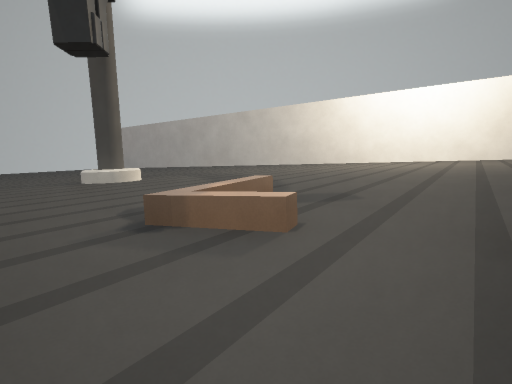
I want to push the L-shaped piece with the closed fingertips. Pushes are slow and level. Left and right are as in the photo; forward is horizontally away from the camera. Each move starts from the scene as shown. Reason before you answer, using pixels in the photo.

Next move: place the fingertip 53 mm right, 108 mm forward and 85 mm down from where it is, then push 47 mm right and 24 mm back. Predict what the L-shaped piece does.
Center of mass: [227, 196]
Path: [216, 186] to [270, 187]
Looking along the push, its line passes 73 mm left of the center of mass.
Pushing on the left turns it clockwise.
Answer: It slides, and turns clockwise by about 20° (seen from above).

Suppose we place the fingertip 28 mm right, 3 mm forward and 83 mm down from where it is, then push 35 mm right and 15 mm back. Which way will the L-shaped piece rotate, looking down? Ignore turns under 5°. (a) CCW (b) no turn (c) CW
Center of mass: [227, 196]
Path: [147, 202] to [206, 203]
Looking along the push, its line passes 30 mm right of the center of mass.
Pushing on the right turns it counterclockwise.
Answer: a

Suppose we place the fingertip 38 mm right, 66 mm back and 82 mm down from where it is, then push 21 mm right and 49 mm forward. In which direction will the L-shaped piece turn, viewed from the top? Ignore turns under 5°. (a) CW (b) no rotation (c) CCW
Center of mass: [227, 196]
Path: [115, 223] to [197, 202]
Looking along the push, its line passes 1 mm right of the center of mass.
That leaves almost no lever to turn it.
Answer: b

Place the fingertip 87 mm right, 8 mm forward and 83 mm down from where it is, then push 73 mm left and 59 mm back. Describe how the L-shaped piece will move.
Center of mass: [227, 196]
Path: [253, 197] to [71, 222]
Looking along the push, its line passes 17 mm left of the center of mass.
Pushing on the left turns it clockwise.
Answer: It slides, and turns clockwise by about 30° (seen from above).

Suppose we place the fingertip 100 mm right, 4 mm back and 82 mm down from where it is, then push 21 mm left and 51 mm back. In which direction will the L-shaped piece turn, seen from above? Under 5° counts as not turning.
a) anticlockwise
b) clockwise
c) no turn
Center of mass: [227, 196]
Path: [277, 196] to [231, 214]
Looking along the push, its line passes 34 mm left of the center of mass.
Pushing on the left turns it clockwise.
Answer: b

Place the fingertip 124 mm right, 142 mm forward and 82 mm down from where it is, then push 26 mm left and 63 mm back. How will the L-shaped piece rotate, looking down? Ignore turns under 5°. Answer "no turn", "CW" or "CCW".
Center of mass: [227, 196]
Path: [291, 178] to [267, 184]
The line of the push goes through the center of mass.
That leaves almost no lever to turn it.
Answer: no turn
